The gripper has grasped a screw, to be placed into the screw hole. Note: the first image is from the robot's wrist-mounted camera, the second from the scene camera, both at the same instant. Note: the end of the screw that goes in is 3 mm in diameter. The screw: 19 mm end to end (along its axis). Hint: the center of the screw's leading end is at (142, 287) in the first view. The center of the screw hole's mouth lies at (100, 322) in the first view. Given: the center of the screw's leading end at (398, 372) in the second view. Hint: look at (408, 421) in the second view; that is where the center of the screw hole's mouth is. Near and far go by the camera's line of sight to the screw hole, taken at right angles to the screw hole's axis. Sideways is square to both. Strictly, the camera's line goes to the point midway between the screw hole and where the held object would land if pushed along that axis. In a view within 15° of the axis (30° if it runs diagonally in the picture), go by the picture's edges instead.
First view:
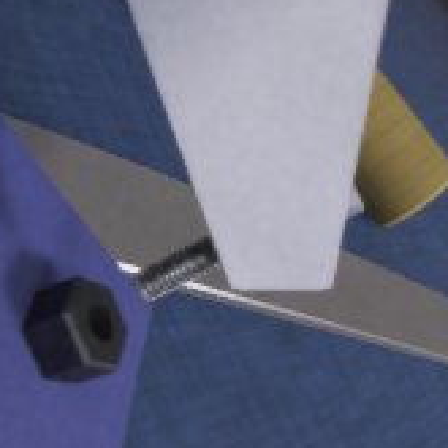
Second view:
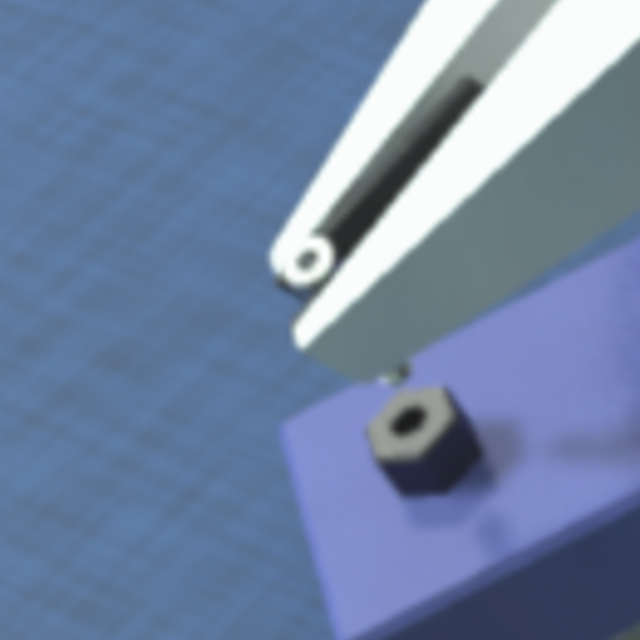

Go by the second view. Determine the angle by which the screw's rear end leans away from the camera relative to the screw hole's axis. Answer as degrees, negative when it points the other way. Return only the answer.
-13
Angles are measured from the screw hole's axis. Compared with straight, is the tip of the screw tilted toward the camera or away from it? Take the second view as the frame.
The tip is tilted 13° away from the camera.
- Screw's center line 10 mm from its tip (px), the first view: (247, 234)
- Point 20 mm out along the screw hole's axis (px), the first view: (307, 255)
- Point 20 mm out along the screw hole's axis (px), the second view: (302, 273)
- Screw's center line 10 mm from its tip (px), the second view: (352, 315)
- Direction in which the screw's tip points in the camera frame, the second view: [0.24, 0.46, 0.86]
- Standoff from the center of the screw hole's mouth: 5.8 mm
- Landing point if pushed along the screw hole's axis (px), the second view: (428, 414)
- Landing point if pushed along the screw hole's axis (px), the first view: (89, 306)
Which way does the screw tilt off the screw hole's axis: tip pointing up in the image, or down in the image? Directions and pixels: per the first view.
Down
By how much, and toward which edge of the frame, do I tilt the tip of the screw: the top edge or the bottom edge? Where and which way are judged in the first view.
8° toward the top edge
